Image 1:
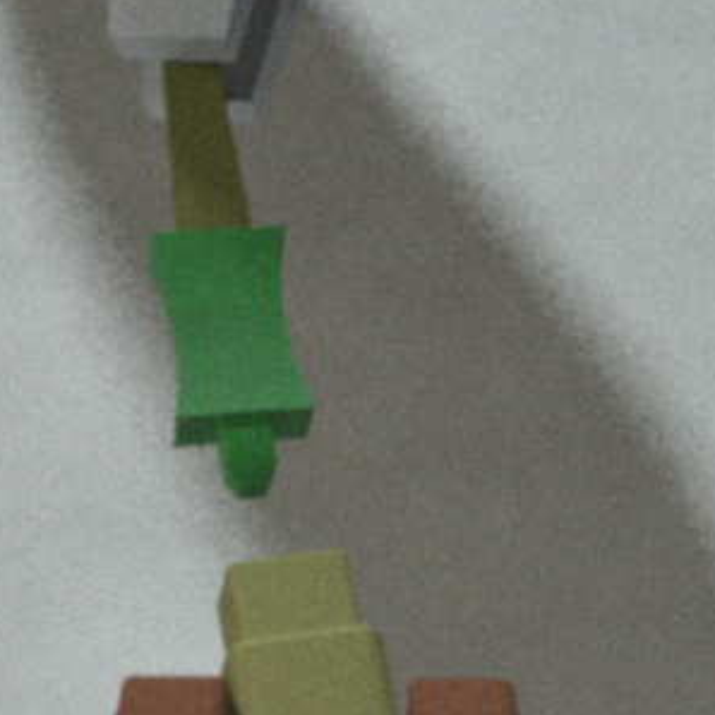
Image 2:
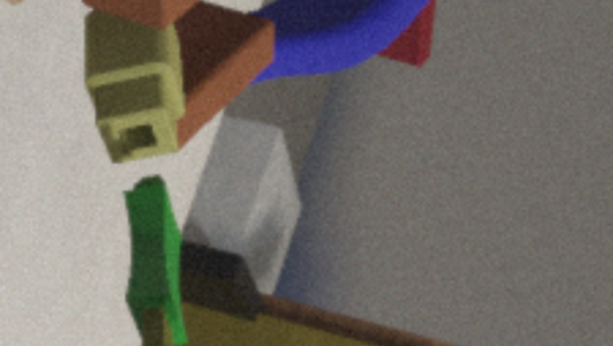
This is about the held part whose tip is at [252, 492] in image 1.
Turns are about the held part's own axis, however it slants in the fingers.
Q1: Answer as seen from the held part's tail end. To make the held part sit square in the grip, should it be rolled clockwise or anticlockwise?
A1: Clockwise
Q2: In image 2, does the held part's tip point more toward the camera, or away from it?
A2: Away
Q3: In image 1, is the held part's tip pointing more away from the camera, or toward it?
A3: Toward
